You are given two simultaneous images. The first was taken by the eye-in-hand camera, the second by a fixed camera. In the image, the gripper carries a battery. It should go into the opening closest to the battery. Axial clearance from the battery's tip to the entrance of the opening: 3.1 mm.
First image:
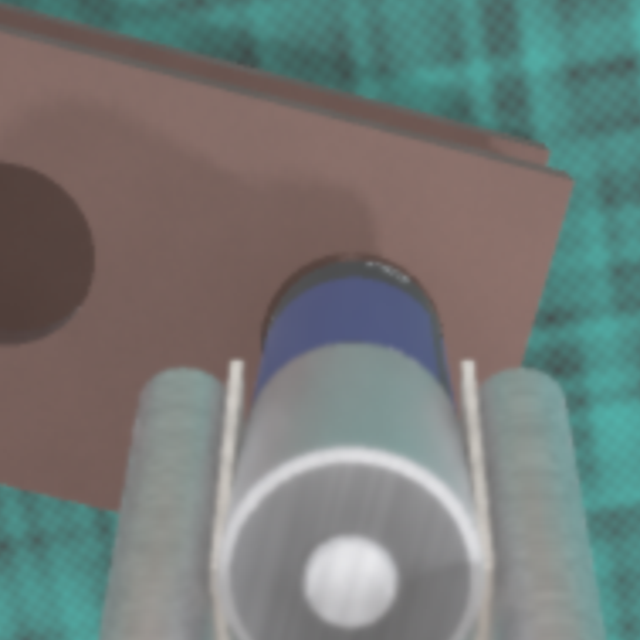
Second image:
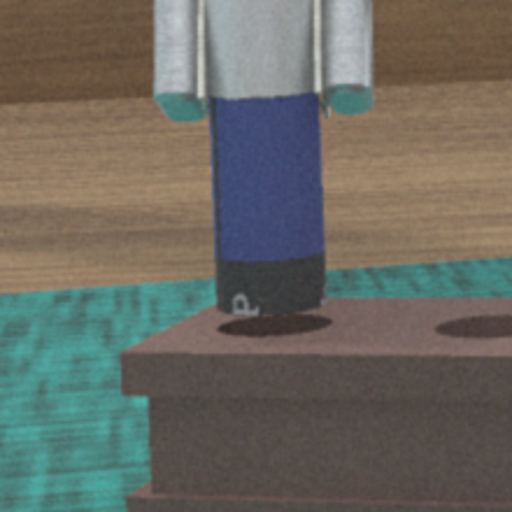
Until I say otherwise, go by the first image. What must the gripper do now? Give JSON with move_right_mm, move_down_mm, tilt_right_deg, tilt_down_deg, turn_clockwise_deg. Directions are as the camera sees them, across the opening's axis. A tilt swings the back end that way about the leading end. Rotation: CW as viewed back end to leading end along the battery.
{"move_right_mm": -0.3, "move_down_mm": 0.2, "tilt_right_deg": 0, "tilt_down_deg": 0, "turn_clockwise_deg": 0}
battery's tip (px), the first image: x=354, y=347
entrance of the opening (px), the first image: x=351, y=342
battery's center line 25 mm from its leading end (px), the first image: x=353, y=414
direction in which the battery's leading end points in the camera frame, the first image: [0.01, -0.29, 0.96]
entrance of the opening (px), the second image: x=274, y=325
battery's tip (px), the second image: x=272, y=306
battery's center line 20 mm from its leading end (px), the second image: x=267, y=185
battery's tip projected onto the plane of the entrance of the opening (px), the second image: x=272, y=325
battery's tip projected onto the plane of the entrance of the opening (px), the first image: x=354, y=340
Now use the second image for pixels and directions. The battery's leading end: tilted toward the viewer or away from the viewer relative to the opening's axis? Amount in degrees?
0°
